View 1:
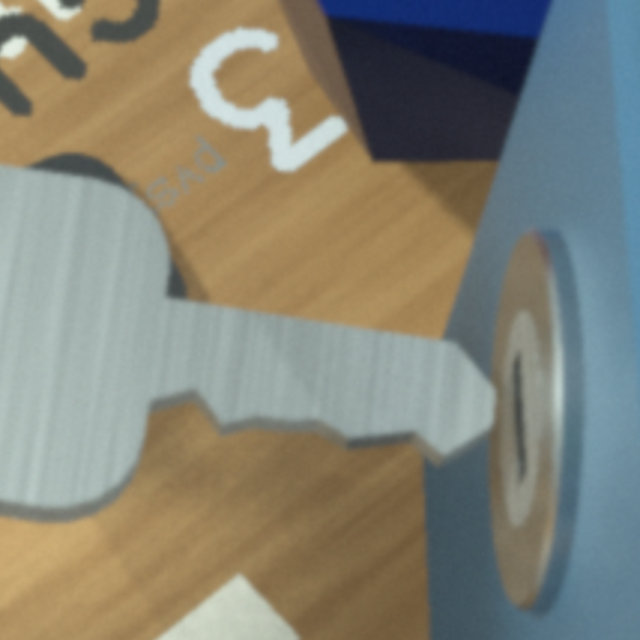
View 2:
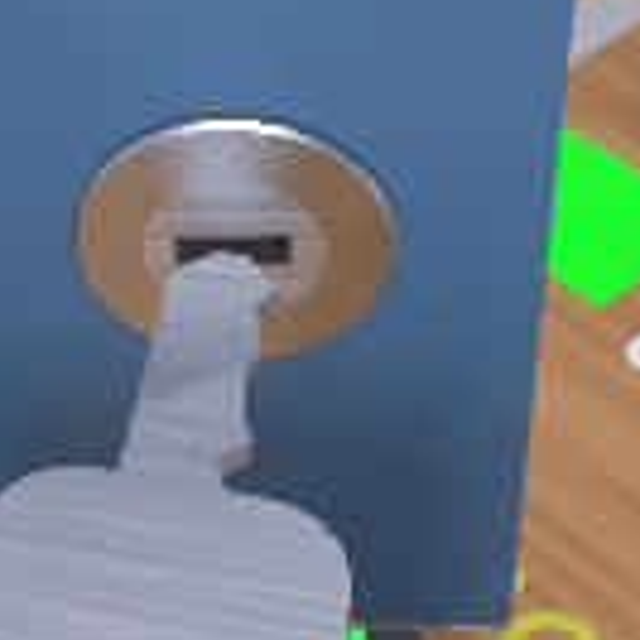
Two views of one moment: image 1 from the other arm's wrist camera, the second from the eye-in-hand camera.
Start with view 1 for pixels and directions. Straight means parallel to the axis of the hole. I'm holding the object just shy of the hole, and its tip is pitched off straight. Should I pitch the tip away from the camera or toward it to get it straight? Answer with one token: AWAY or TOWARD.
AWAY
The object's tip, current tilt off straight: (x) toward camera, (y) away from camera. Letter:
x
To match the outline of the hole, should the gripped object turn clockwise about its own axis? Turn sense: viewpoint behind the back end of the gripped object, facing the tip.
no
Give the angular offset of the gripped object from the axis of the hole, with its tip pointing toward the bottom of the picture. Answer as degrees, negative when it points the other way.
6
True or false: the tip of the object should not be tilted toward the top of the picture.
False
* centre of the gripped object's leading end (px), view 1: (491, 414)
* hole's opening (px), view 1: (520, 418)
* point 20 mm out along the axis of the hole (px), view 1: (225, 403)
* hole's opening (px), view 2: (232, 250)
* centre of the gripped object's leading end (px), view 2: (231, 265)
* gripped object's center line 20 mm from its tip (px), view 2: (186, 463)
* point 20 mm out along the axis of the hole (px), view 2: (222, 445)
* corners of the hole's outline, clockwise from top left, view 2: (174, 236), (290, 236), (291, 264), (176, 264)
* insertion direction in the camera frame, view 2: [0.11, -0.63, 0.77]
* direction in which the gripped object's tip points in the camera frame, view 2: [0.23, -0.63, 0.74]
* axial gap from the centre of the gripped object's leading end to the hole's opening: 2.0 mm
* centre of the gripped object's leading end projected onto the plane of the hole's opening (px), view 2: (232, 248)
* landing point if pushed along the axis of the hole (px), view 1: (520, 416)
